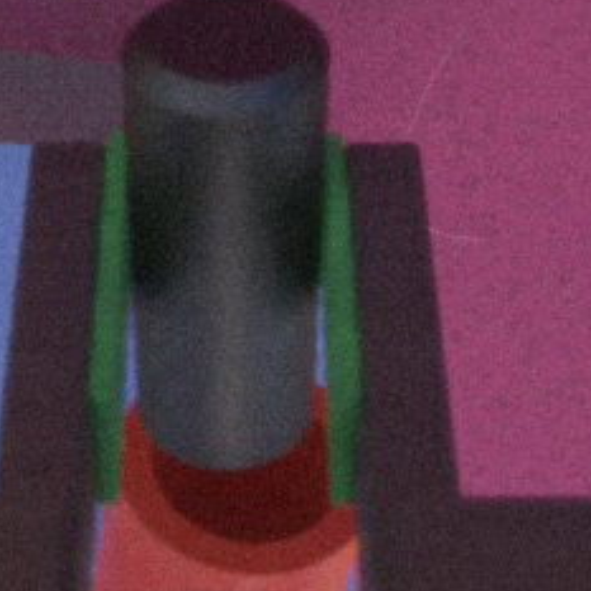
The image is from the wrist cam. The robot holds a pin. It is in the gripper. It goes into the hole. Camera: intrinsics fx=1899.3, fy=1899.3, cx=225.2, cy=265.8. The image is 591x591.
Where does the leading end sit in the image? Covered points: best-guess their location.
[225, 414]

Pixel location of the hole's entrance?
[247, 461]

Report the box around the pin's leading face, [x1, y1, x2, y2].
[156, 365, 294, 466]

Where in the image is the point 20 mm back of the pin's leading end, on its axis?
[225, 220]

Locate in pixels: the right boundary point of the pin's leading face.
[294, 424]

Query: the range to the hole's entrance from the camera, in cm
14.8 cm

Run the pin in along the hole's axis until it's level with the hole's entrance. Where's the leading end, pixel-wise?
[220, 438]

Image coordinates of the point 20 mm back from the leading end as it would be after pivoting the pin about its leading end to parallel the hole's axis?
[266, 241]

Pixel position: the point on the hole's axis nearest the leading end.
[253, 437]

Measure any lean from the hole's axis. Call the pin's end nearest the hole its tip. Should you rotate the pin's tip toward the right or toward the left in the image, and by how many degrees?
Toward the left, 9°

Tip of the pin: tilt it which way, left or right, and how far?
9° to the left

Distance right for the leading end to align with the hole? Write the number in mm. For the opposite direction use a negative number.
2.5

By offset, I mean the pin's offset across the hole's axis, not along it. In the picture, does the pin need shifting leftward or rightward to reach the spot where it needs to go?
It needs shifting rightward.

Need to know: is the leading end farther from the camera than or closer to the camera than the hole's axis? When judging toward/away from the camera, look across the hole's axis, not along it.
farther

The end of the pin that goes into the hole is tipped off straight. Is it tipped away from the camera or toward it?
toward

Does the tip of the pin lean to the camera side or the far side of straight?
It leans to the camera side, by 4°.
